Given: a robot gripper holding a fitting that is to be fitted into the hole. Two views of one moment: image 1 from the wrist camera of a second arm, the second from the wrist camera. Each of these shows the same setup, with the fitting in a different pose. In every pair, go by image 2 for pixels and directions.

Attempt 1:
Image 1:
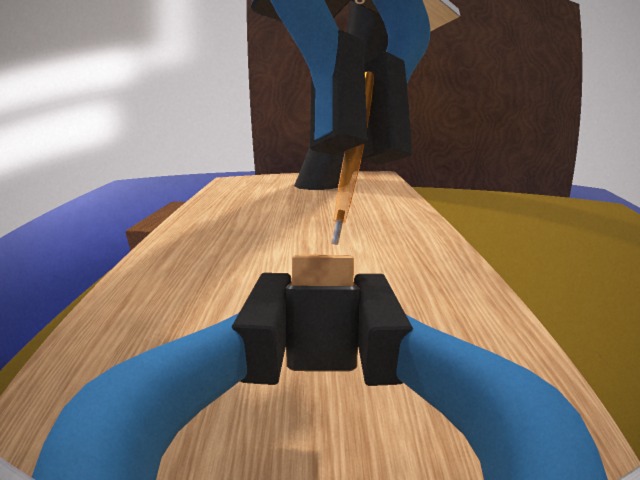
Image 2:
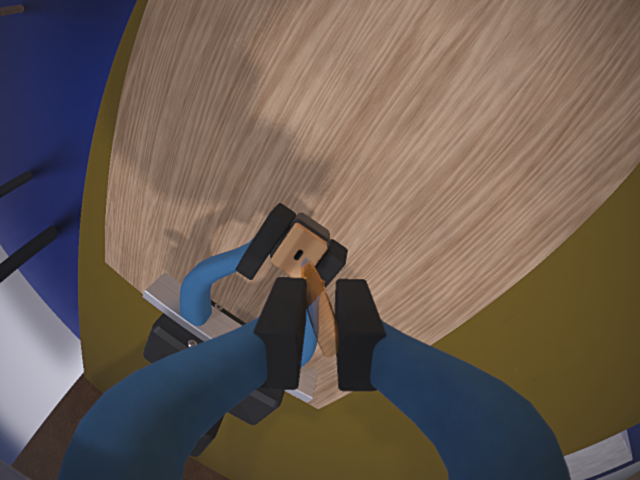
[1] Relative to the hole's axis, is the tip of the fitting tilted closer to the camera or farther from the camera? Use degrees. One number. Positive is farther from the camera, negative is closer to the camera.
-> -3

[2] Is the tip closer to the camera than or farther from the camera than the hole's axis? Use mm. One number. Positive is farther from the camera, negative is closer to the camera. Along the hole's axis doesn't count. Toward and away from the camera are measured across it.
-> 1.3

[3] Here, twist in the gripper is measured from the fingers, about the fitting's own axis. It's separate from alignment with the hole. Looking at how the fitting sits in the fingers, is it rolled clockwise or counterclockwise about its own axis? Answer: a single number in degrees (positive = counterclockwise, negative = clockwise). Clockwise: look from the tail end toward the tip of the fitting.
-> -32

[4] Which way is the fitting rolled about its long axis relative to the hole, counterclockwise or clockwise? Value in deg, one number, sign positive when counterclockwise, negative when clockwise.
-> 2

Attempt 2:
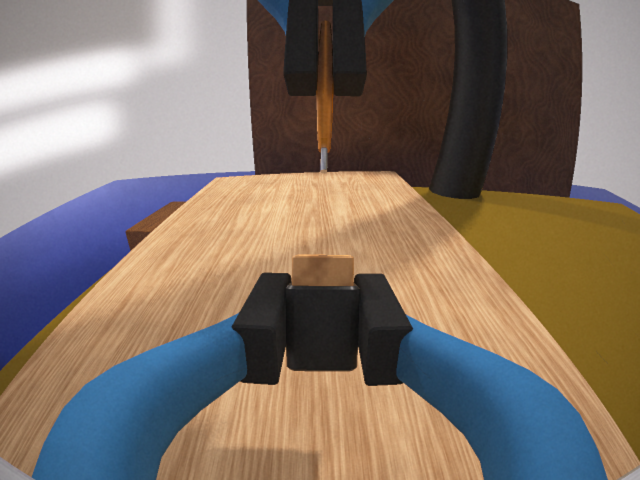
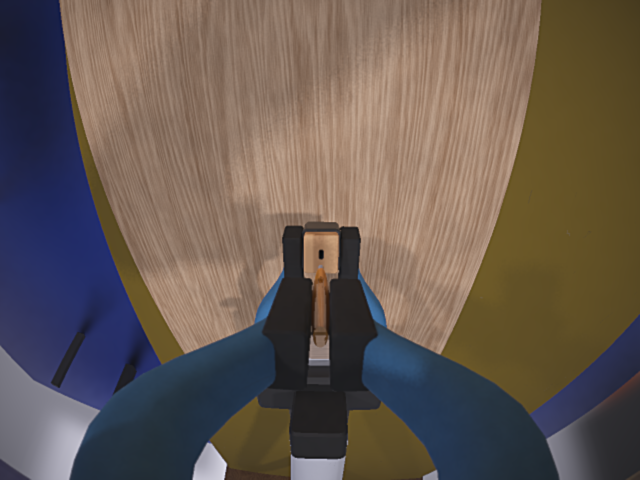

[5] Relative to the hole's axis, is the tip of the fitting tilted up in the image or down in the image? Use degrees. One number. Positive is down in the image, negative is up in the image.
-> 1

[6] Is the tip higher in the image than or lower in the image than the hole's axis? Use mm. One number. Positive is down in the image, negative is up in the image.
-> 0.0

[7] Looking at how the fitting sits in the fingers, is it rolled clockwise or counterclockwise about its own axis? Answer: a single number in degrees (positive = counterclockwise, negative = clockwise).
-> 0

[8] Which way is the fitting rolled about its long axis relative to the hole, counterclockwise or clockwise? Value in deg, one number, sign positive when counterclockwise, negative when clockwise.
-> -1
